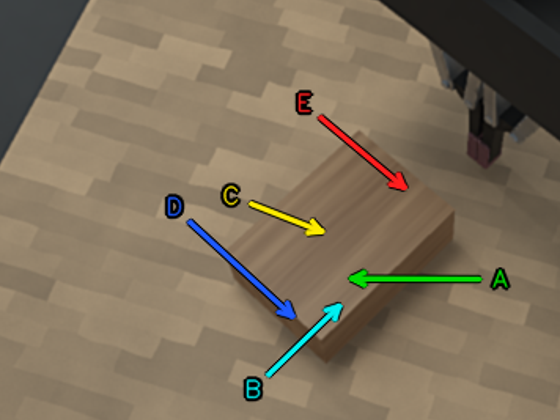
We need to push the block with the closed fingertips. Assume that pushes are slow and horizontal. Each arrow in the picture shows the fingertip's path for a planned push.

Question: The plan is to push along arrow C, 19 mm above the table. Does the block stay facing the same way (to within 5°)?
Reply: Yes
